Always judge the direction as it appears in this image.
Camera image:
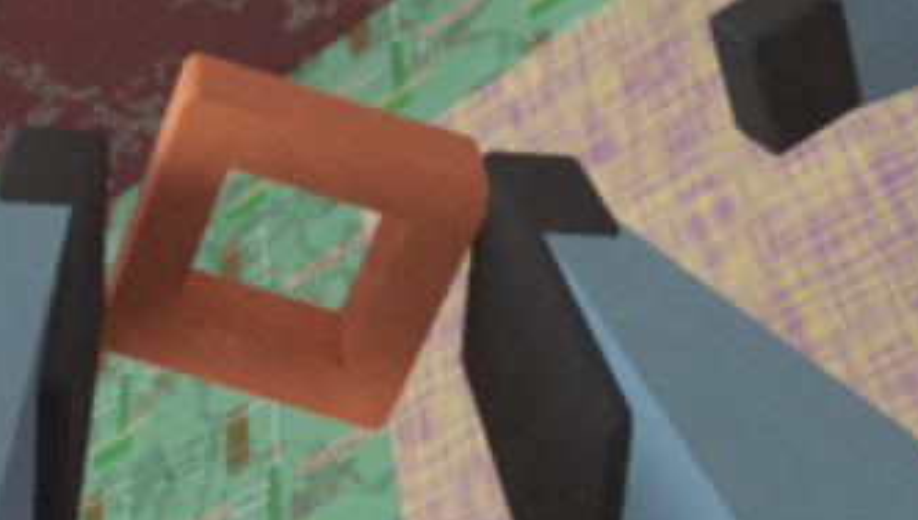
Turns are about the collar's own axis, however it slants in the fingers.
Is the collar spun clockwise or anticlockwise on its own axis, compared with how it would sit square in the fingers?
clockwise

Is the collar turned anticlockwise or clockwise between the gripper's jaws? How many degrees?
15 deg clockwise
